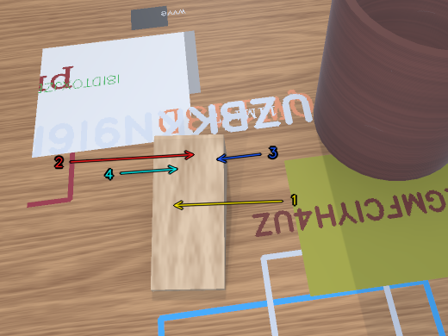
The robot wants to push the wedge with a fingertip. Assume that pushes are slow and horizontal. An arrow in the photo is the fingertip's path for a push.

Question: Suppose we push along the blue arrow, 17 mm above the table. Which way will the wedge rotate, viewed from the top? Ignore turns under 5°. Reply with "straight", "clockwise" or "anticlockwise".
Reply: anticlockwise

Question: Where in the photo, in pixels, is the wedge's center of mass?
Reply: (190, 196)

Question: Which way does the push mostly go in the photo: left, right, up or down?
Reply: left

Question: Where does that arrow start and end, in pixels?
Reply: From (260, 154) to (218, 159)
